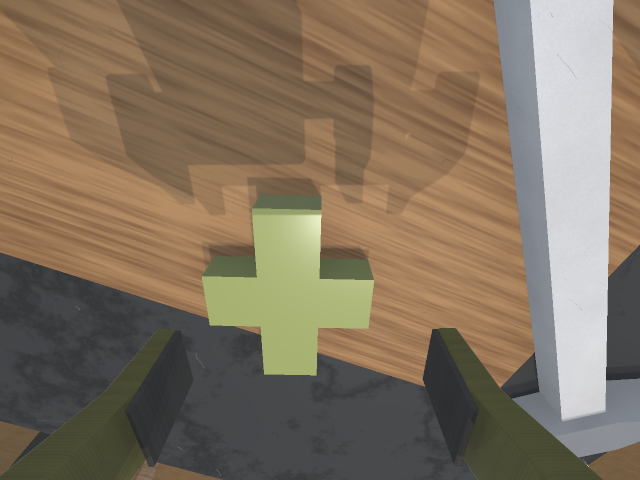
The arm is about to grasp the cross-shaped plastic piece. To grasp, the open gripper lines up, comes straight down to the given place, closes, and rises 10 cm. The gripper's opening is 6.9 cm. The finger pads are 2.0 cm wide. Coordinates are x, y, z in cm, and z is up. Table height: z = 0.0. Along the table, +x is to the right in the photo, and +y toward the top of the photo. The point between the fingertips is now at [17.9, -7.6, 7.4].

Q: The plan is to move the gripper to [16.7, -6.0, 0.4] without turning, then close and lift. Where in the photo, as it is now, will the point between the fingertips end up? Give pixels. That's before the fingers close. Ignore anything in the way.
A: [287, 215]

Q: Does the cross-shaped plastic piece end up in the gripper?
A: Yes

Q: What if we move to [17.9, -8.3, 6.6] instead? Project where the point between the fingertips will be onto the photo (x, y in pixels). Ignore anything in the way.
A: [308, 350]

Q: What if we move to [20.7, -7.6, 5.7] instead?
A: [391, 316]

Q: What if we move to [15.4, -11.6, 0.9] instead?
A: [267, 316]

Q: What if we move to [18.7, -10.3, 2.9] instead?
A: [330, 321]

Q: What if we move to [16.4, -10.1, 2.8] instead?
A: [279, 318]

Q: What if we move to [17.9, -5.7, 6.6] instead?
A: [307, 280]

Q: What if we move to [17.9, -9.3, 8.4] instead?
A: [306, 424]

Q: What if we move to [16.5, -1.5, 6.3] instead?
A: [247, 123]
